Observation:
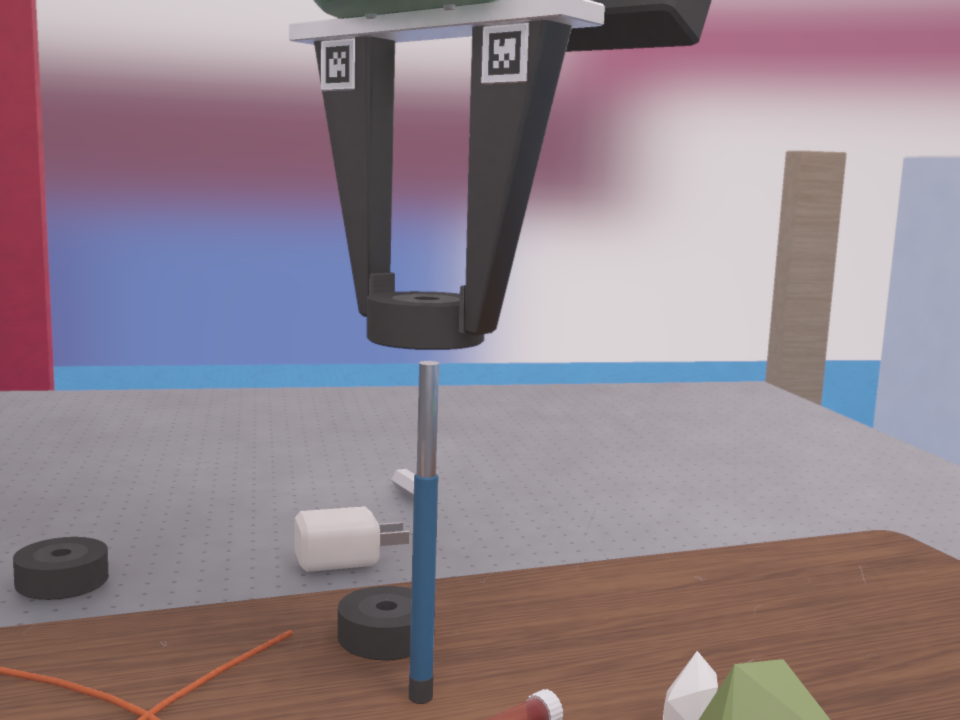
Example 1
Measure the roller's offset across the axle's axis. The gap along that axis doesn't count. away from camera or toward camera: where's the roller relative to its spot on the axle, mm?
toward camera, 4 mm

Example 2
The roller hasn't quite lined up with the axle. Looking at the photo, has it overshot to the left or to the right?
It has overshot to the left.
